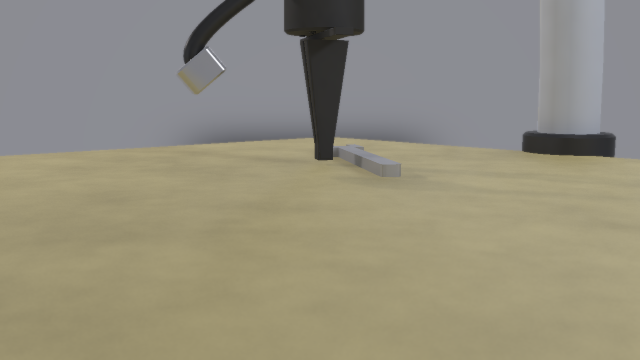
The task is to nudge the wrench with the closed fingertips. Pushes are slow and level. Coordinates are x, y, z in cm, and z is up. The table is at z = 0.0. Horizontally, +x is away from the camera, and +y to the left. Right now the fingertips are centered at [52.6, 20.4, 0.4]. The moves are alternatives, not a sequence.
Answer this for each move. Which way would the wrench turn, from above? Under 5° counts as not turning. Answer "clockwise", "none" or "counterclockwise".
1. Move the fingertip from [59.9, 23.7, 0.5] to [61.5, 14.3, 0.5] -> clockwise
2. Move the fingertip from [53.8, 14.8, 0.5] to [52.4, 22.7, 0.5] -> clockwise
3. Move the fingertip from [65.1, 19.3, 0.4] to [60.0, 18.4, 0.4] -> none
